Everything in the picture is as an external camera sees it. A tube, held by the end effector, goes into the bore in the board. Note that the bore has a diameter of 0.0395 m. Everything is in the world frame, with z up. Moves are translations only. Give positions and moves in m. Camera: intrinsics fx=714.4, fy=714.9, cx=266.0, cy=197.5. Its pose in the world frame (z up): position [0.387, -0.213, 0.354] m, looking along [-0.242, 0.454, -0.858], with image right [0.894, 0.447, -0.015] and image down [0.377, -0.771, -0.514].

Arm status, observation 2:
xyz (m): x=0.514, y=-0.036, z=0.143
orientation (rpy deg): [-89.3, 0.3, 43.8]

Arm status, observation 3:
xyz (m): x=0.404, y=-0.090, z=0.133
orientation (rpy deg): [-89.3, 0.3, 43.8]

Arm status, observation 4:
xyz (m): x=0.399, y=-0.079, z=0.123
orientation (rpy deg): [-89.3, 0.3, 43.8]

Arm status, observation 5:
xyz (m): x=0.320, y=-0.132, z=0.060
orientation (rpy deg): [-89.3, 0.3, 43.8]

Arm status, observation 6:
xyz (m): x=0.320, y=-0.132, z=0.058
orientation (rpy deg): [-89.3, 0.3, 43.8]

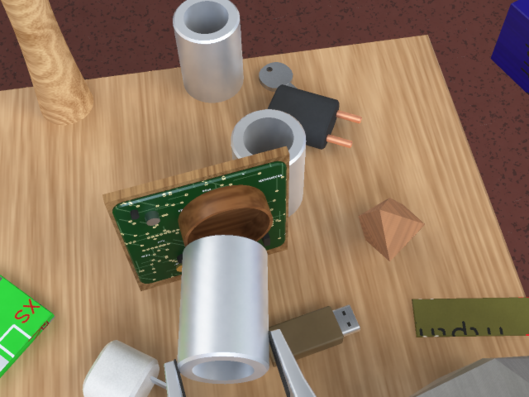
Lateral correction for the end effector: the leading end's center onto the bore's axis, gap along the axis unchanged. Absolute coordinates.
x=0.323, y=-0.129, z=0.063
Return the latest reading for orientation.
[-89.3, 0.3, 43.8]
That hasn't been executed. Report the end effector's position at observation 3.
x=0.404, y=-0.090, z=0.133
